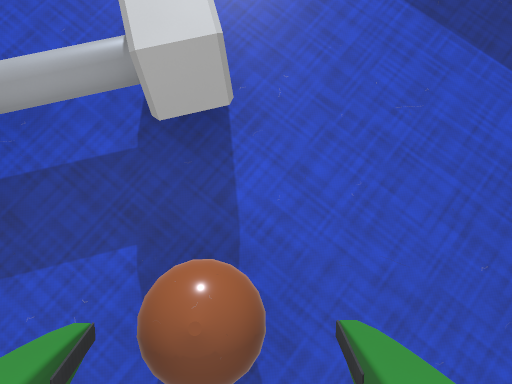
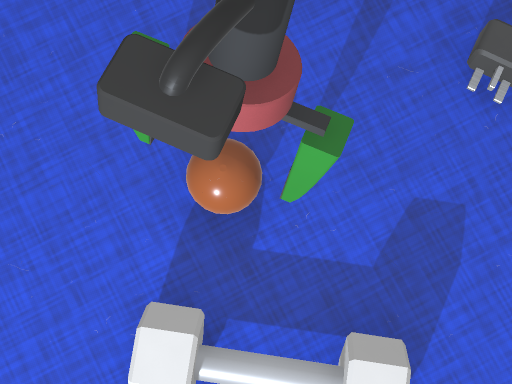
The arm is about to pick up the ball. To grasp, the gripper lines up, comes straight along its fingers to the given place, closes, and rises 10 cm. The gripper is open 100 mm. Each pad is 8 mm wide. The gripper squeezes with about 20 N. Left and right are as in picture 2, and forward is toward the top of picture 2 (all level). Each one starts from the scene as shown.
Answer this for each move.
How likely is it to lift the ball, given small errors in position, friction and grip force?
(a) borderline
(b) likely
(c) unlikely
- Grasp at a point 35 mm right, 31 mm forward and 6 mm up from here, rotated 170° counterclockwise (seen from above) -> c
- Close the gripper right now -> b
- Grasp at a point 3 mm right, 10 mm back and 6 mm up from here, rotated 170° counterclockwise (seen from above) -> a
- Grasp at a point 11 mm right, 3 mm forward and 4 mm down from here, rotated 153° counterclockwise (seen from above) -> b
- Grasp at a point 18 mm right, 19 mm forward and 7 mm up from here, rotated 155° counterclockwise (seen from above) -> c
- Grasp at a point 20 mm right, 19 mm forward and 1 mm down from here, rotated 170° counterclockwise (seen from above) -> c
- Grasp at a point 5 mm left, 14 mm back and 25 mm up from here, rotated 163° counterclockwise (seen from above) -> c
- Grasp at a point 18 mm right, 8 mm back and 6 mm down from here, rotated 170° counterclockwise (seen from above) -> b
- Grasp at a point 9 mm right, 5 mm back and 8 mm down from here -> b
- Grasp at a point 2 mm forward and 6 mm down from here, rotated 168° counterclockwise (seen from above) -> b
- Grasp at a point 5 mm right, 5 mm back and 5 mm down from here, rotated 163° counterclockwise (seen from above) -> b
